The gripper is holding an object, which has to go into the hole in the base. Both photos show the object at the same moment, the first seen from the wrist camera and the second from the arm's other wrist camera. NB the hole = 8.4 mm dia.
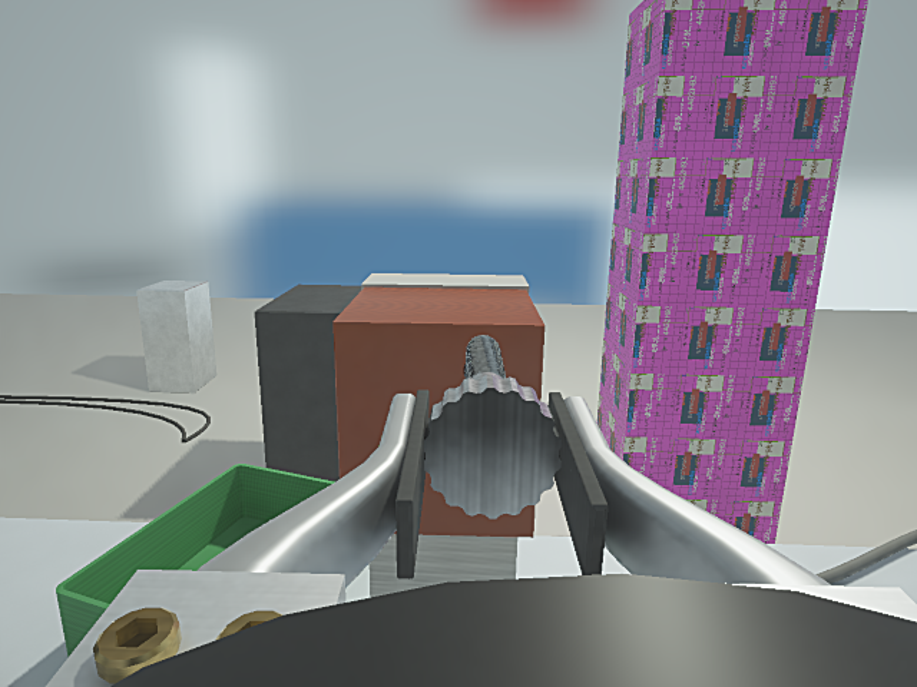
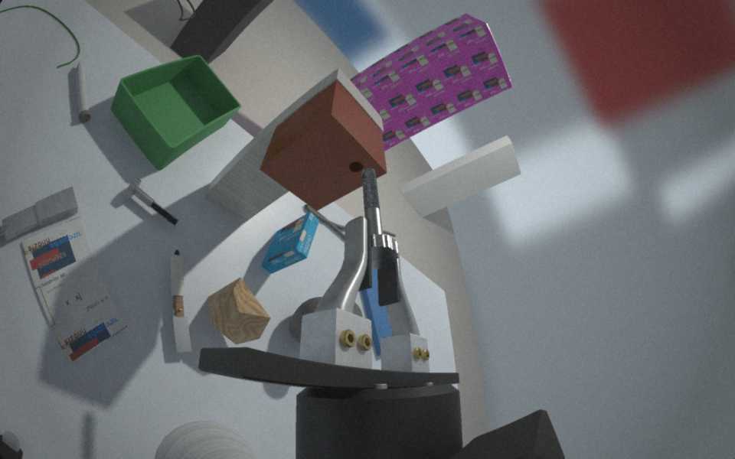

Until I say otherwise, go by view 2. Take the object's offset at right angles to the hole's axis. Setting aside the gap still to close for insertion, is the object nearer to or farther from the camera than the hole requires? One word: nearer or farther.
nearer
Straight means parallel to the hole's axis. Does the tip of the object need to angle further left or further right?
Further right
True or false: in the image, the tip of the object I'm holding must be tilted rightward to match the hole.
True
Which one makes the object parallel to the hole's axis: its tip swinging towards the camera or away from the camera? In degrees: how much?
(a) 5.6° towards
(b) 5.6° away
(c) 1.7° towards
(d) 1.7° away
c
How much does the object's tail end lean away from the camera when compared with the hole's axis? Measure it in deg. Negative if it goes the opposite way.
-1.7
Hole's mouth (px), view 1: (480, 370)
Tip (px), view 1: (483, 351)
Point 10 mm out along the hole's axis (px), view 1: (481, 384)
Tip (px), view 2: (368, 173)
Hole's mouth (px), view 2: (356, 167)
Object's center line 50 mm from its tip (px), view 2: (375, 248)
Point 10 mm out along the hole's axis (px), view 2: (356, 178)
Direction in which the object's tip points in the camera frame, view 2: [-0.06, -0.79, 0.61]
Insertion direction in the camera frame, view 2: [-0.03, -0.81, 0.59]
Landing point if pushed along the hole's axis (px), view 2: (368, 160)
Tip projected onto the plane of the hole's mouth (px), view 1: (481, 337)
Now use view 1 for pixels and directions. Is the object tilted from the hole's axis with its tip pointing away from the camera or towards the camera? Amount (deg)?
Away, 2.3°
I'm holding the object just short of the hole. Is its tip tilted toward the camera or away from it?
Away from the camera.
